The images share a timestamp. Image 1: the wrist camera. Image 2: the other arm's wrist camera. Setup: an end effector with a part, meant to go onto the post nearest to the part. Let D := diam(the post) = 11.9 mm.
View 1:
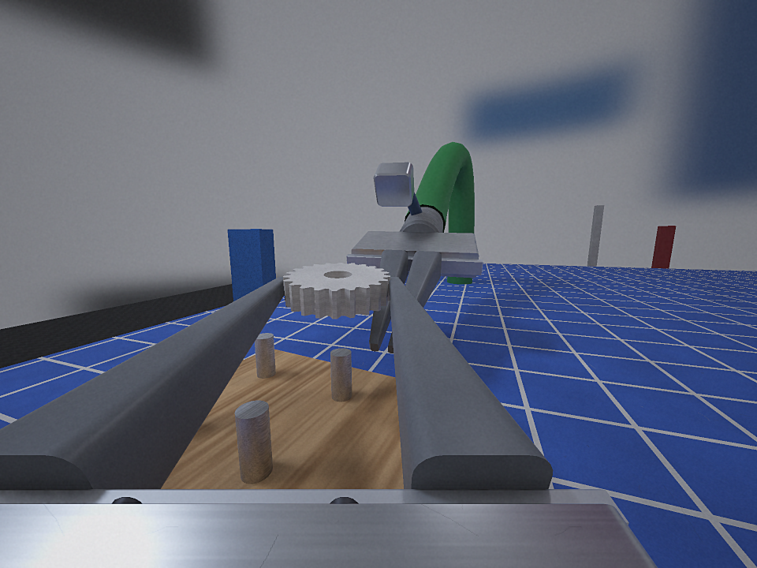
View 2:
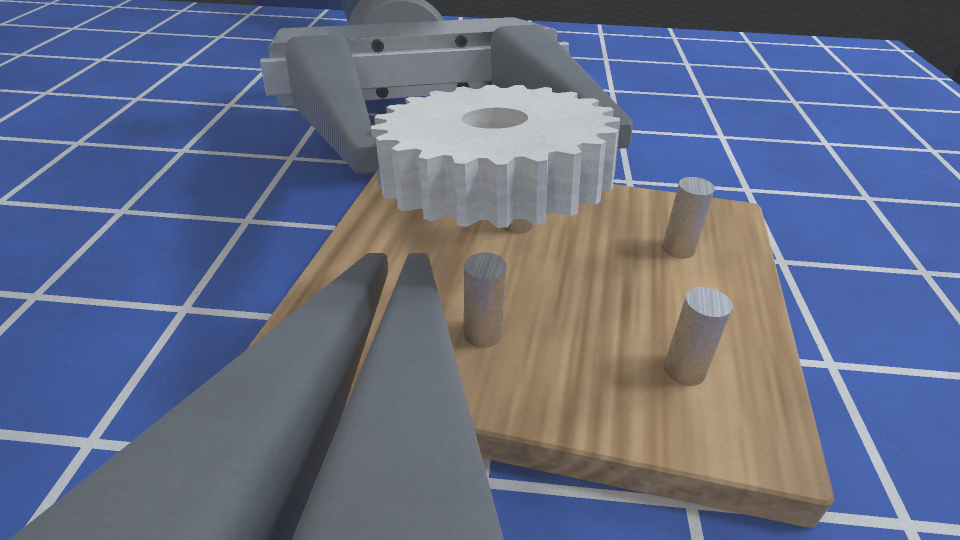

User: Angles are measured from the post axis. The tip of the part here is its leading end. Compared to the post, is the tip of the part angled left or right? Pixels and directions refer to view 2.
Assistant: Right.

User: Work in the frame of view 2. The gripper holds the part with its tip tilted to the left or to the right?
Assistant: The tip is tilted to the right.

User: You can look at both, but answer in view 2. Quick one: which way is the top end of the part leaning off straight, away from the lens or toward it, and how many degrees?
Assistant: Away from the lens, 7°

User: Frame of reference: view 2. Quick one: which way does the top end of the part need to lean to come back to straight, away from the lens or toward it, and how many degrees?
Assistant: Toward the lens, 7°

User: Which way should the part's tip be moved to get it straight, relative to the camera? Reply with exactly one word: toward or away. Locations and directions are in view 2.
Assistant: away

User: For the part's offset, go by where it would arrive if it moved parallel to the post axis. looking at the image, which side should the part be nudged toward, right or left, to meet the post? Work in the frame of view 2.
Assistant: left

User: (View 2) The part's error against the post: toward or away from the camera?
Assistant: Toward

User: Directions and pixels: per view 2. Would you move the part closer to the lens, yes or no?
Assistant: No
